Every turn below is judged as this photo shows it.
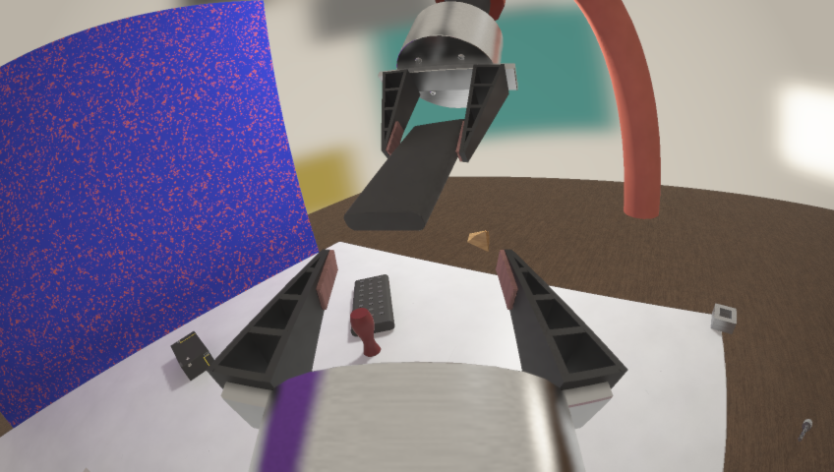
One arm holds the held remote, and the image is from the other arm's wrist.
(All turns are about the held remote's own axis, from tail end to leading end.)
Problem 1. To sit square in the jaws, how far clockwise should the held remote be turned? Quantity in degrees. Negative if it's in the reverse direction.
8
